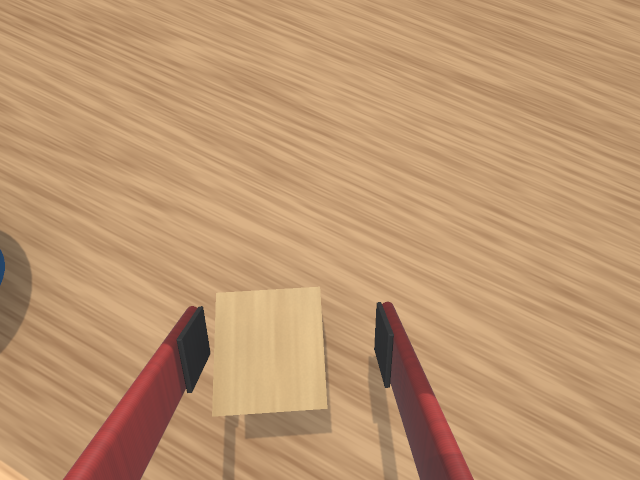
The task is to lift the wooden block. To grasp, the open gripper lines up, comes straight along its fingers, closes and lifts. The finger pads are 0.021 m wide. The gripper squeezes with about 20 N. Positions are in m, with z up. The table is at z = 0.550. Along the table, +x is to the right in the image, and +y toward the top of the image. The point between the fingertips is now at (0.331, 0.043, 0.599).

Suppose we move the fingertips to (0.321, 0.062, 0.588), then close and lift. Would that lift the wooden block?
Yes.
